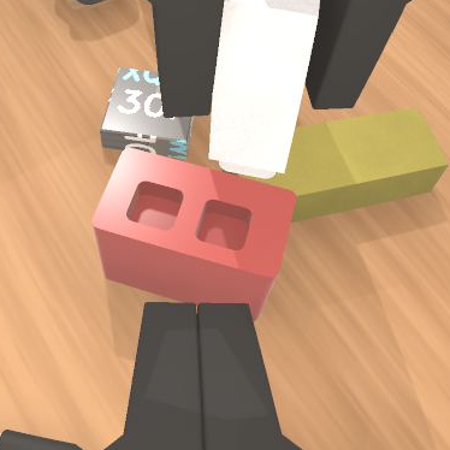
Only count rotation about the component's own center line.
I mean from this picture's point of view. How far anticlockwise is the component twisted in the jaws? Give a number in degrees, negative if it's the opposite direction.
-20
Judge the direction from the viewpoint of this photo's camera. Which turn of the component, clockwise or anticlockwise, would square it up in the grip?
anticlockwise
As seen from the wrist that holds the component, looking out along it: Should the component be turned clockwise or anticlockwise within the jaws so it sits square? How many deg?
20° anticlockwise
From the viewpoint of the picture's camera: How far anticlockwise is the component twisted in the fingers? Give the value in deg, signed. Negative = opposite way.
-20
